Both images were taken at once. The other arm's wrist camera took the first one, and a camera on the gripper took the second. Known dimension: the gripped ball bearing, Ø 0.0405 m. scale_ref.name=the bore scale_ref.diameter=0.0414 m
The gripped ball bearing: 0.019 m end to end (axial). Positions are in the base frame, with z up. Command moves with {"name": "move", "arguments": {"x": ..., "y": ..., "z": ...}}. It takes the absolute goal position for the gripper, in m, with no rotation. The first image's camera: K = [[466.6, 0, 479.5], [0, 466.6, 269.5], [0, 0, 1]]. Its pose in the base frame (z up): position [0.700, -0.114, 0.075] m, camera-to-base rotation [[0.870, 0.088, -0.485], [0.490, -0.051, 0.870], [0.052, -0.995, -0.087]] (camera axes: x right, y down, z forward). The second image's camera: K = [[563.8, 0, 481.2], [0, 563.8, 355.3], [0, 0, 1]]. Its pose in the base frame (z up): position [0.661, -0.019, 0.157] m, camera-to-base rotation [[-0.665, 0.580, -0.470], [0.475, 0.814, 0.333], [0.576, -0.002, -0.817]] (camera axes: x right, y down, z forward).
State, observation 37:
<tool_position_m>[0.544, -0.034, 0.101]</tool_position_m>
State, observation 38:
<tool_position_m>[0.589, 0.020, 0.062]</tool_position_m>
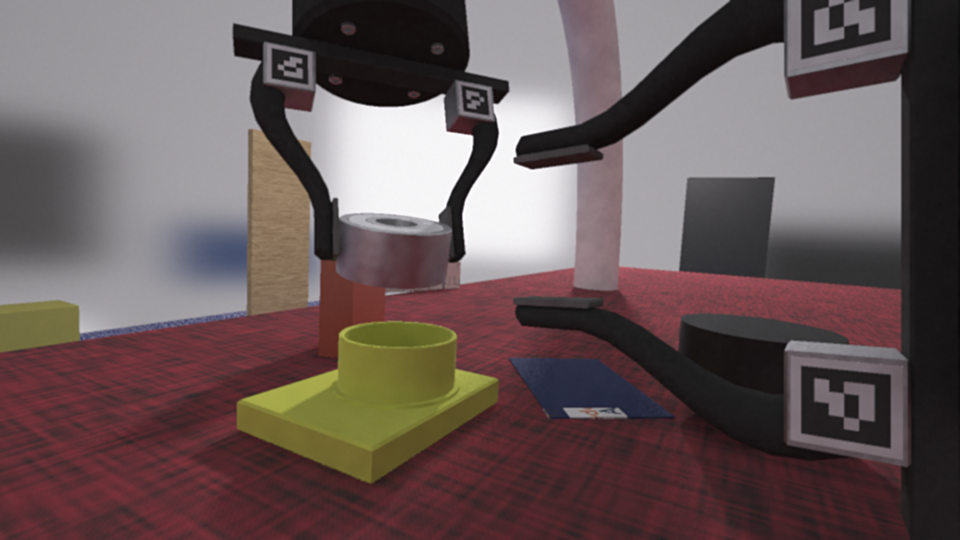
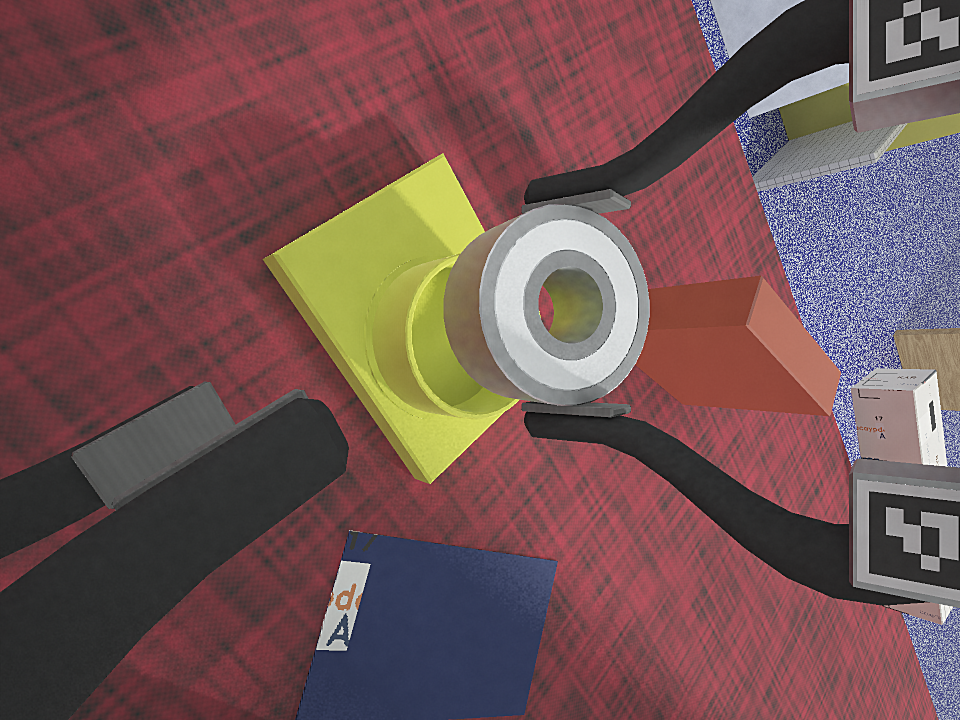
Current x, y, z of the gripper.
[0.589, 0.020, 0.062]
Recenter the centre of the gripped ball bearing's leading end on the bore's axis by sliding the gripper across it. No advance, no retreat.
{"name": "move", "arguments": {"x": 0.588, "y": 0.027, "z": 0.062}}
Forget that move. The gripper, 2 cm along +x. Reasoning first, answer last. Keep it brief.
Now at [0.589, 0.020, 0.062]
Move by [0.020, 0.000, 0.000]
x: 0.589 + 0.020 = 0.609
y: 0.020 + 0.000 = 0.020
z: 0.062 + 0.000 = 0.062
So: {"name": "move", "arguments": {"x": 0.609, "y": 0.020, "z": 0.062}}
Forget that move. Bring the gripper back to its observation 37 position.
{"name": "move", "arguments": {"x": 0.544, "y": -0.034, "z": 0.101}}
